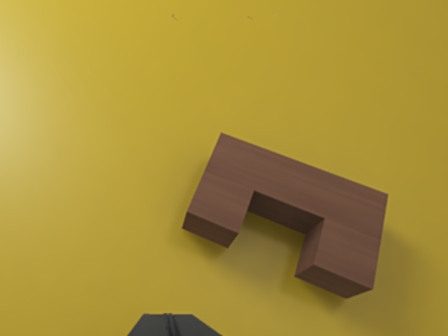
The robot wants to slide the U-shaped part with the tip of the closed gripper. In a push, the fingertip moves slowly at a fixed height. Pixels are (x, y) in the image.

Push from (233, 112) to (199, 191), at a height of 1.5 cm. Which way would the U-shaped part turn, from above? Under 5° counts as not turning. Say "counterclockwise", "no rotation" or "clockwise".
counterclockwise
